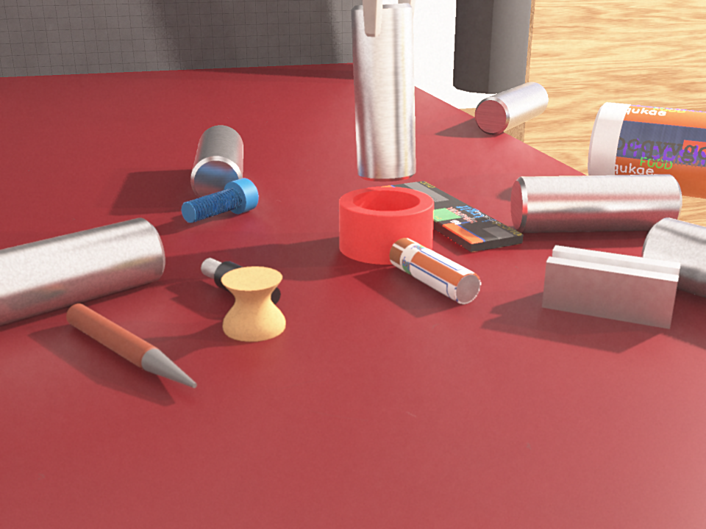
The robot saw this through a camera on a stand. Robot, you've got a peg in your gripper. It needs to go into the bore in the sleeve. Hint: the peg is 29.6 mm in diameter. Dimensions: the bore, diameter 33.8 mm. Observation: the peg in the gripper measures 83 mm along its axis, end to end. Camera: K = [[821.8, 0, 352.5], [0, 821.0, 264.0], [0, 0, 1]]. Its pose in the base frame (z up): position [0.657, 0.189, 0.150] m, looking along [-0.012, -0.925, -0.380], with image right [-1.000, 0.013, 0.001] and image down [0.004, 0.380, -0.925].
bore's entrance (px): (386, 200)
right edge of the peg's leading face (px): (411, 175)
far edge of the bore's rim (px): (386, 190)
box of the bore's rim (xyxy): [352, 190, 420, 211]
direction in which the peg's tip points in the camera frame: [0.04, 0.95, 0.30]
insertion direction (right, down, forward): [0.00, 0.92, 0.38]
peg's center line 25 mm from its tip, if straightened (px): (387, 127)
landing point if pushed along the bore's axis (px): (386, 192)
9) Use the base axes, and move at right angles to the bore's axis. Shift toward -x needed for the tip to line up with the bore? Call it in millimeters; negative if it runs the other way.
-0.8
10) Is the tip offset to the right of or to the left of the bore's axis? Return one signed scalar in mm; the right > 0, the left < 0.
0.0
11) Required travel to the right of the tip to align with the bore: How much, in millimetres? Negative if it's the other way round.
0.0
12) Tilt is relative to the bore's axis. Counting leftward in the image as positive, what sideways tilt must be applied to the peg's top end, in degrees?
-3°
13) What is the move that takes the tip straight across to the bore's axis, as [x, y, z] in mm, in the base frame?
[0.8, 13.2, 0.0]
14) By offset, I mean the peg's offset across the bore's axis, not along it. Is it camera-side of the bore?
No.
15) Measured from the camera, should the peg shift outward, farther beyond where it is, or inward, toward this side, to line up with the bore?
Inward
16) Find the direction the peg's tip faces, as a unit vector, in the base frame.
[-0.04, 0.09, -1.00]
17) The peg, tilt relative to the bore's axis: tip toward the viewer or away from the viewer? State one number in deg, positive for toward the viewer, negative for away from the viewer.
5
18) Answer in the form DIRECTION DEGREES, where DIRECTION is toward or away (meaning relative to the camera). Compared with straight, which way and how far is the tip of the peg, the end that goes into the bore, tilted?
toward 5
